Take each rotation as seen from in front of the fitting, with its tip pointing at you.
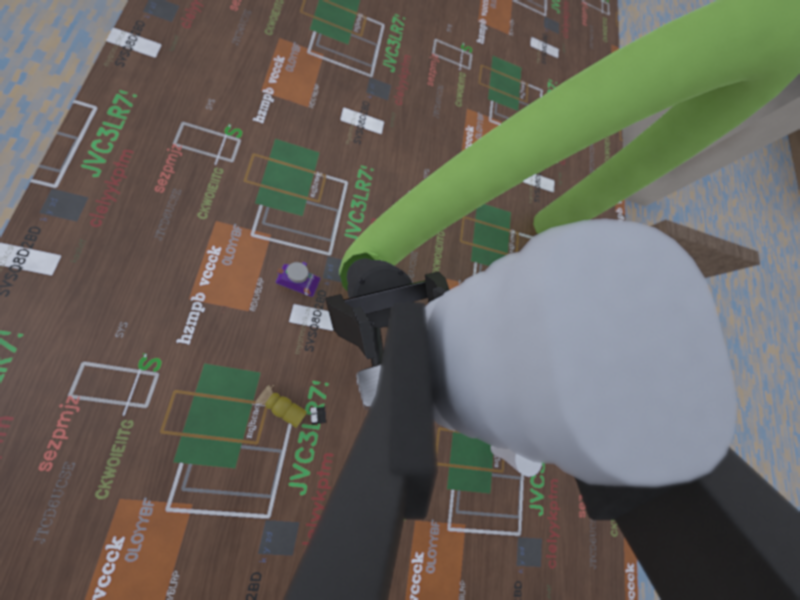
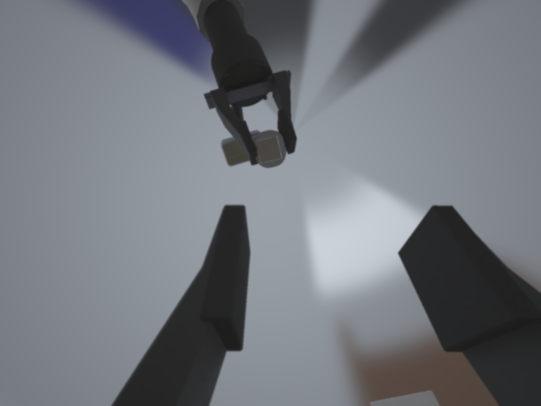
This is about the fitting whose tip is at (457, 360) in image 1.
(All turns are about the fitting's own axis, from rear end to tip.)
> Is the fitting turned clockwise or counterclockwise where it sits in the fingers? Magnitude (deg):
Clockwise, 2°
